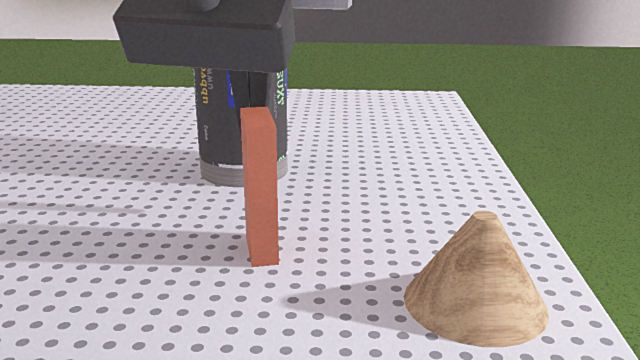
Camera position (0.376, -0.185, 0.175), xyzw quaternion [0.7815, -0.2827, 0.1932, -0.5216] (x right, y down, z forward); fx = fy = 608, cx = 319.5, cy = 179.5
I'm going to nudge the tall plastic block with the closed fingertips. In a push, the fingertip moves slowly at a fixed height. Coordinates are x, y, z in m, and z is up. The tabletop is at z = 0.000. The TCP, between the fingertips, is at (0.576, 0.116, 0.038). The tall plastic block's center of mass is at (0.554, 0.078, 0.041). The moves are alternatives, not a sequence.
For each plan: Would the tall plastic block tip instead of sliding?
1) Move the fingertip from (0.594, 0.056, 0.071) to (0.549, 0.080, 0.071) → Yes.
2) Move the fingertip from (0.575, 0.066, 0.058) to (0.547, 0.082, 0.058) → Yes.
